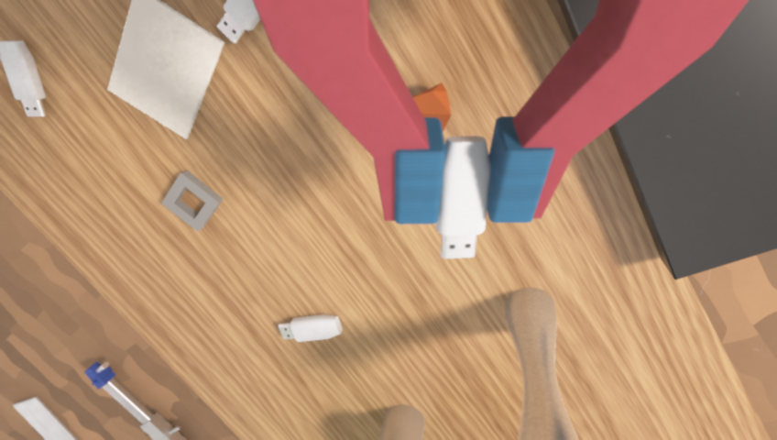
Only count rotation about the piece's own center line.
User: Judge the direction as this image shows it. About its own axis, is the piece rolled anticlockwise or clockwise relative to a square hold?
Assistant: anticlockwise
